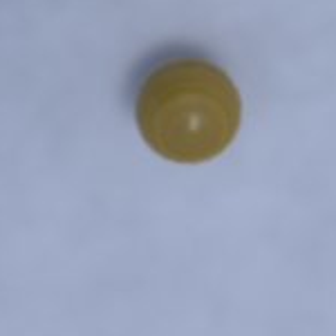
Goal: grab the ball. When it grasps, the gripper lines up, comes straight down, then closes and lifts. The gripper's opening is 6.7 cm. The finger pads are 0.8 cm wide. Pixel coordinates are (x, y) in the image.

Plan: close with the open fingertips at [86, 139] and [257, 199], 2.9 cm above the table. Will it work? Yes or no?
No
